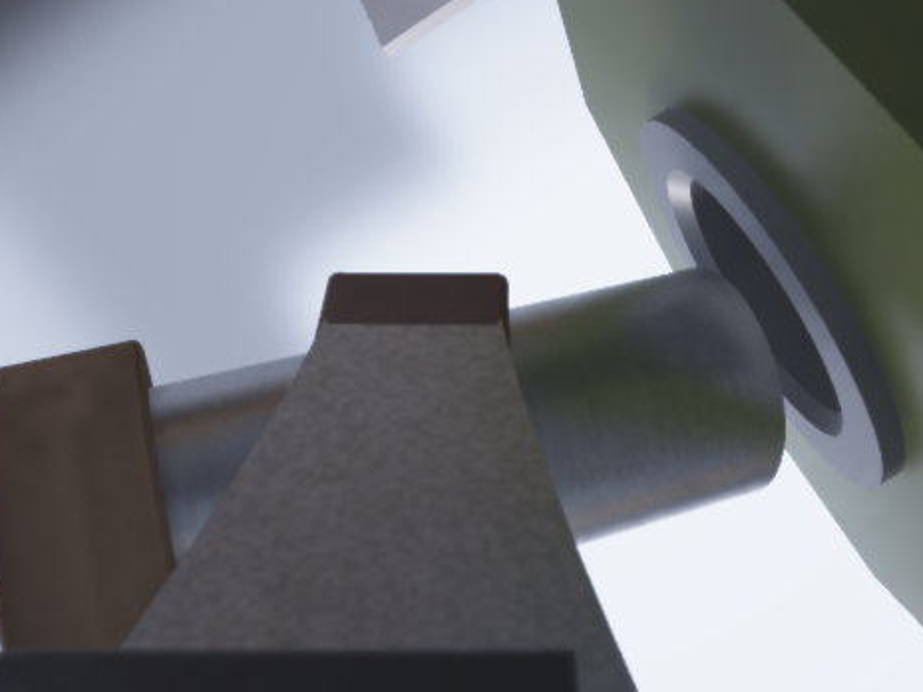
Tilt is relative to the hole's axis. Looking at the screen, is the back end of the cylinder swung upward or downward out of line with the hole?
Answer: upward
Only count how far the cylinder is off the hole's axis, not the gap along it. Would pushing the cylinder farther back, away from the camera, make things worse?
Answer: Yes
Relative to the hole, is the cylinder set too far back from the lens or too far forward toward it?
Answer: Too far back from the lens, 2 mm.
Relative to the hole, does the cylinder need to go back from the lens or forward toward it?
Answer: Forward toward the lens, 2 mm.
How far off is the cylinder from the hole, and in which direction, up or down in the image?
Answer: 6 mm down
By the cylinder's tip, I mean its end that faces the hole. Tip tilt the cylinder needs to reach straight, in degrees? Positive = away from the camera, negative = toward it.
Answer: -20°
